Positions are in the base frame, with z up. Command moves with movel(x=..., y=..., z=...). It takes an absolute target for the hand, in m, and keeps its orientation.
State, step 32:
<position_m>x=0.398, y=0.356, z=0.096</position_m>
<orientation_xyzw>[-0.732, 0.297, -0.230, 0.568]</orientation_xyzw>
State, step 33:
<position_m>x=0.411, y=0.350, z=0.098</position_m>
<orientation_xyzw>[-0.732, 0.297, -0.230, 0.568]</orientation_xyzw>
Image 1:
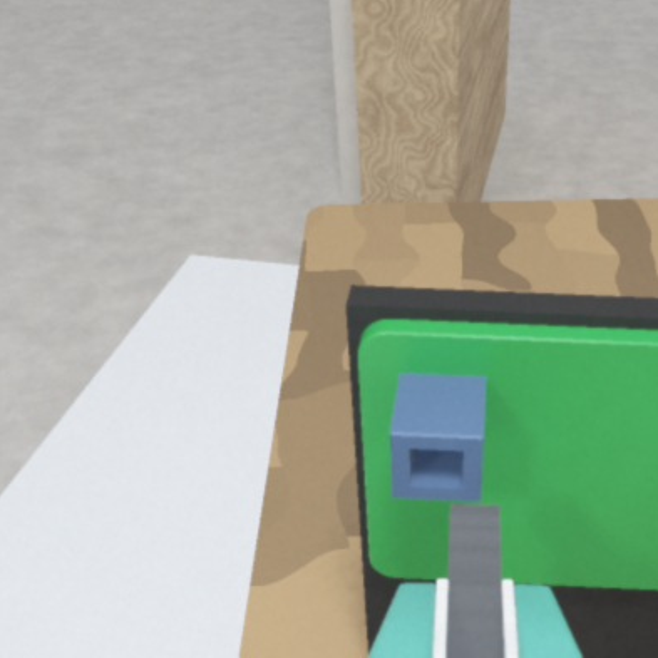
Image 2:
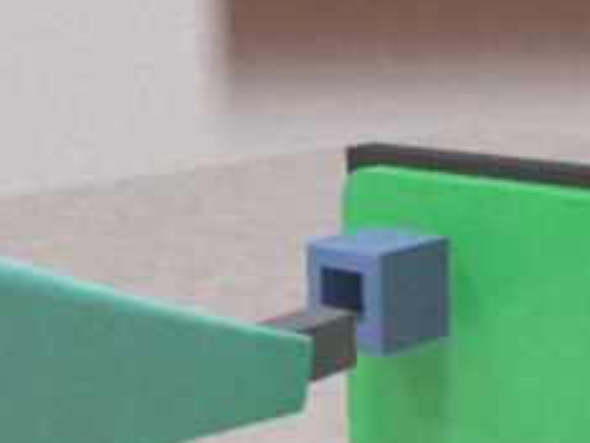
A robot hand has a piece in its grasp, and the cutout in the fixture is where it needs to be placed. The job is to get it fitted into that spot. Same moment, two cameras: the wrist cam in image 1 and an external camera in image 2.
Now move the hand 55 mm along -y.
movel(x=0.411, y=0.295, z=0.098)
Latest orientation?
[-0.732, 0.297, -0.230, 0.568]
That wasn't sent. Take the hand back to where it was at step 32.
movel(x=0.398, y=0.356, z=0.096)
